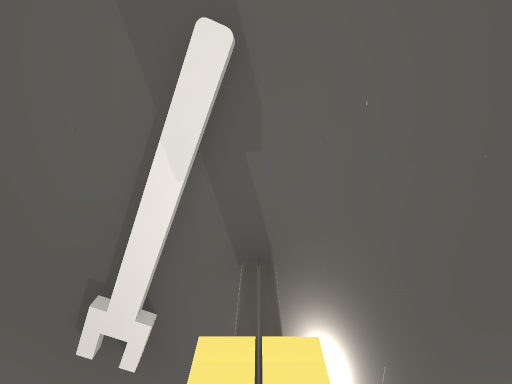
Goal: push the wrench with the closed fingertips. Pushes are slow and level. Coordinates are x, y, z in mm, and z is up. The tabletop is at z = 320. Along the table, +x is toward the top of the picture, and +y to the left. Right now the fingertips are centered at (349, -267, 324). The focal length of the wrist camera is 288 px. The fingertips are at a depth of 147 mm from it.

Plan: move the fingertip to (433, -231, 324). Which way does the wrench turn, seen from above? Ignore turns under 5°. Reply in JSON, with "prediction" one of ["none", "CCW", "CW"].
{"prediction": "CCW"}

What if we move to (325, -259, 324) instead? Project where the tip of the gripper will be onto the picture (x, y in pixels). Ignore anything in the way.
(243, 311)
